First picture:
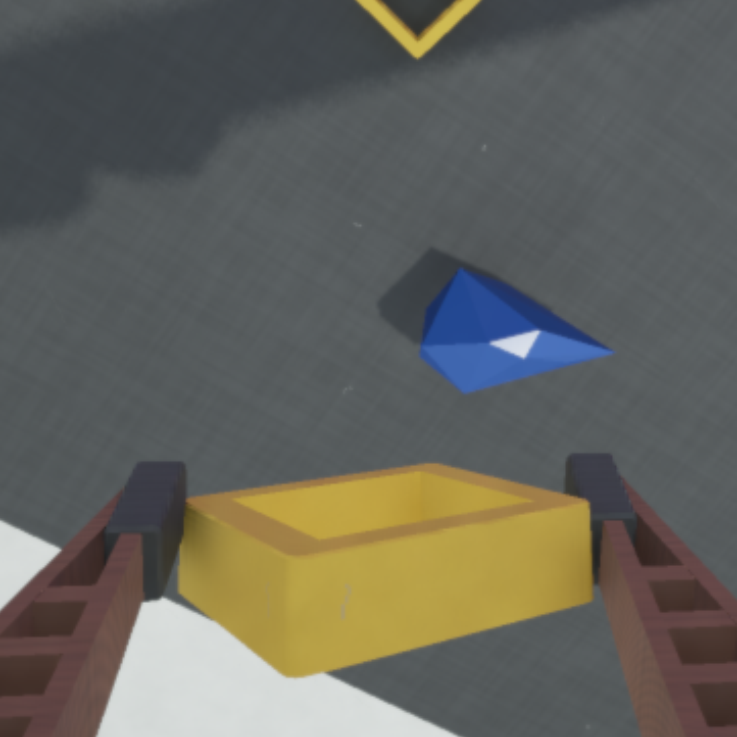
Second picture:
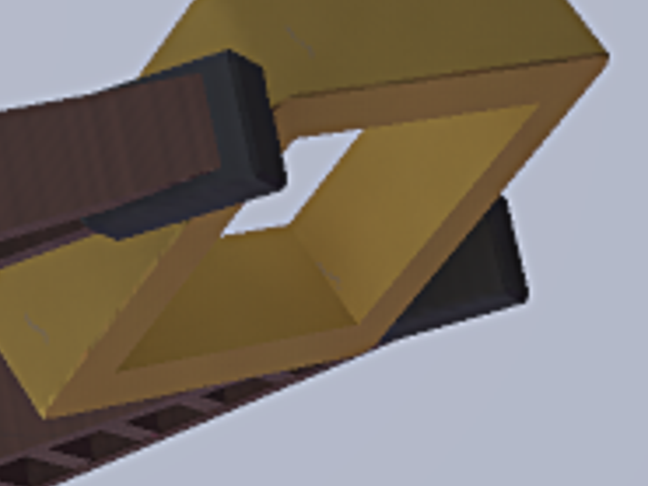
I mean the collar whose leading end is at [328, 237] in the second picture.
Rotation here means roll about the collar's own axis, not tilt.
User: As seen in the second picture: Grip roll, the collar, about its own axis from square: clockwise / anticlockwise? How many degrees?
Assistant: 27 deg anticlockwise
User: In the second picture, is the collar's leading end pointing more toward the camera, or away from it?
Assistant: Toward
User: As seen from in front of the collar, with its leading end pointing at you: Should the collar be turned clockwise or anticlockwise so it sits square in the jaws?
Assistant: Clockwise
